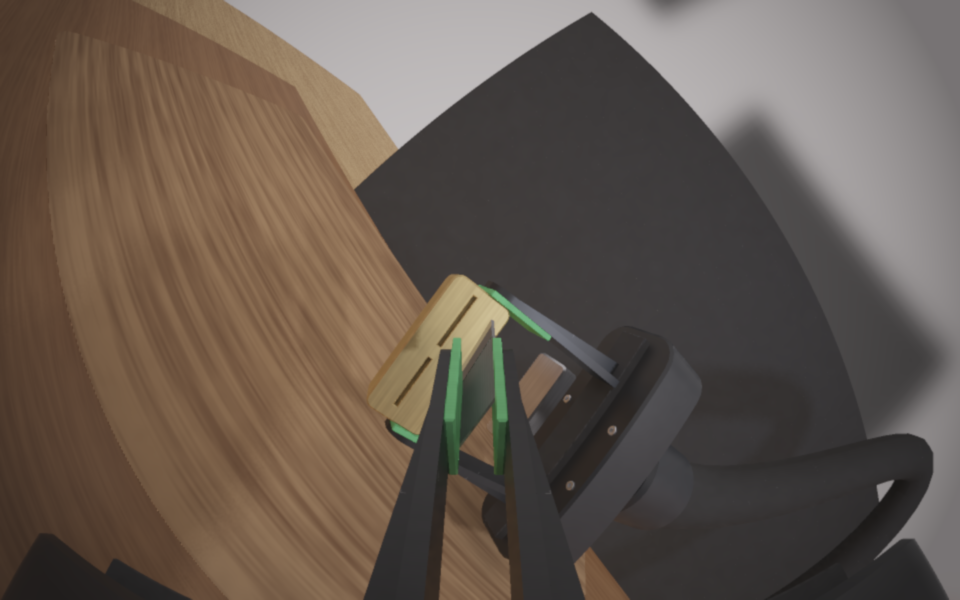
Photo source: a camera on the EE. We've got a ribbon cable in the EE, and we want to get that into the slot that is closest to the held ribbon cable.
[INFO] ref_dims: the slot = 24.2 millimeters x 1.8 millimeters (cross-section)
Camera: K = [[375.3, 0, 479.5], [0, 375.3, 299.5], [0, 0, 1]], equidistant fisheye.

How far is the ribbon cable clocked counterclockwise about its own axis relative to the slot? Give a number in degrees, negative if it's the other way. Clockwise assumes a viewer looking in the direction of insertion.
12
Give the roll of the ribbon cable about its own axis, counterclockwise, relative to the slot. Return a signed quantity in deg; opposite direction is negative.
12
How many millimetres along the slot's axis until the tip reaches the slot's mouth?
Can't tell exactly when looking along the axis: roughly 17 to 33 mm. A side view would settle it.
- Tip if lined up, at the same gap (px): (470, 331)
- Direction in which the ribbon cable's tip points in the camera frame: [0.00, -0.43, 0.90]
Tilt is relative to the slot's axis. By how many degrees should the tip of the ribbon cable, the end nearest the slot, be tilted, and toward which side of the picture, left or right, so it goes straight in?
13° to the left
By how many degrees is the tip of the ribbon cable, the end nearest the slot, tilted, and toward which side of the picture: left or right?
13° to the right
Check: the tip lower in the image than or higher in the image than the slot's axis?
Lower
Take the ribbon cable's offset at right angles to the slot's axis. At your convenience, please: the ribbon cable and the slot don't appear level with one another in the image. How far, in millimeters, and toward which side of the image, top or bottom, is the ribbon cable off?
Toward the bottom, 5 mm
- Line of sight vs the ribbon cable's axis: 33°
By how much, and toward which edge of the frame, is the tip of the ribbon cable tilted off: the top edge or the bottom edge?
20° toward the top edge
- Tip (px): (475, 347)
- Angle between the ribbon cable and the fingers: 0°
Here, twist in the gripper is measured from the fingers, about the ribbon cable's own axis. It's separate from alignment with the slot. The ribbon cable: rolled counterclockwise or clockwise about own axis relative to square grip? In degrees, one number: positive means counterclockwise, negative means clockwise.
-28
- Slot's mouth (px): (457, 321)
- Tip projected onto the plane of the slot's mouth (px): (461, 334)
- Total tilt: 24°
